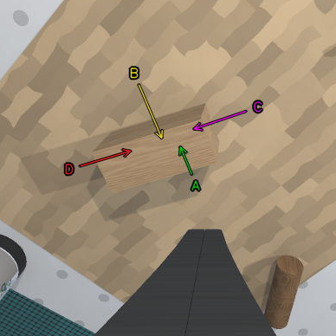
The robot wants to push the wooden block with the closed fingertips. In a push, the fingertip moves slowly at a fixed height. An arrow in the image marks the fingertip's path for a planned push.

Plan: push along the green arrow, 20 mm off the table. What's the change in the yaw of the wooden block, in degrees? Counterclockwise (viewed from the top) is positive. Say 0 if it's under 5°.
16
